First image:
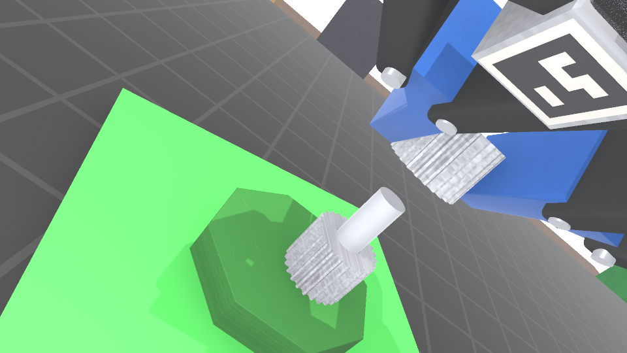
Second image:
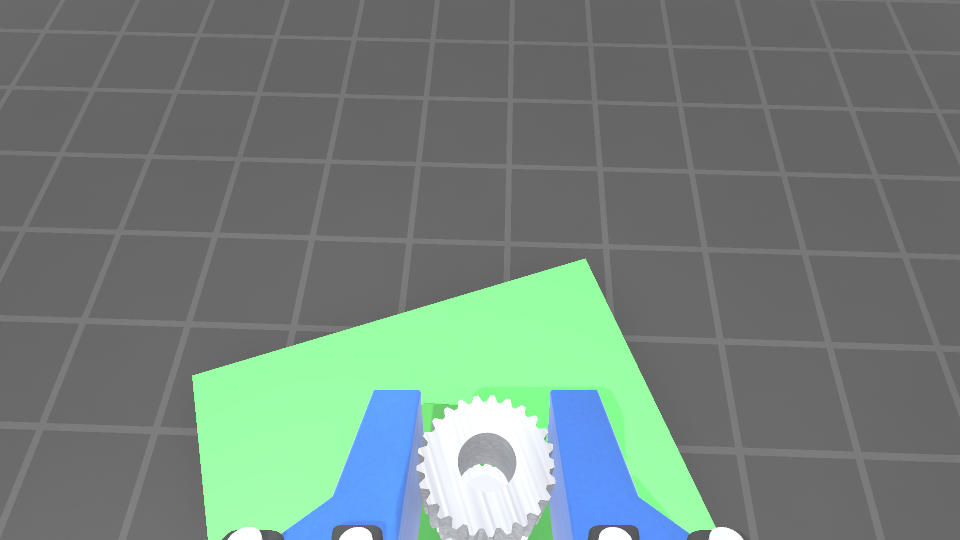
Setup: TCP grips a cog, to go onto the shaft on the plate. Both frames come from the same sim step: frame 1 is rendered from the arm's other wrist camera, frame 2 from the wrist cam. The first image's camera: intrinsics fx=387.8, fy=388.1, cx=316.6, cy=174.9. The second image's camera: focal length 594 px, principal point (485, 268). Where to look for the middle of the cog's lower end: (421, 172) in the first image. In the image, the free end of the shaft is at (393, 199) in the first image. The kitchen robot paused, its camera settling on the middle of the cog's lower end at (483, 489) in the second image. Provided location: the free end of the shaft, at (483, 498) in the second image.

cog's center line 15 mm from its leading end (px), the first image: (459, 136)
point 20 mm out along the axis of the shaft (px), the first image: (440, 155)
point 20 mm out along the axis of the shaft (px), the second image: (483, 483)
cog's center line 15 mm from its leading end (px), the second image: (486, 468)
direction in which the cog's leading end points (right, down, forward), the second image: [-0.04, 0.57, 0.82]
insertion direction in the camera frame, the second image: [0.00, 0.49, 0.87]
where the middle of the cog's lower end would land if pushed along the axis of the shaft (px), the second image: (483, 498)
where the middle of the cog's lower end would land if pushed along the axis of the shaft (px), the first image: (393, 199)
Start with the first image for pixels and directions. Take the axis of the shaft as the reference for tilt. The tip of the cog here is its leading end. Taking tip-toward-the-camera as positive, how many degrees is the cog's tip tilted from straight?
6 degrees
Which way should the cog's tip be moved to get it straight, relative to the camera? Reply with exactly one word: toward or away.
away
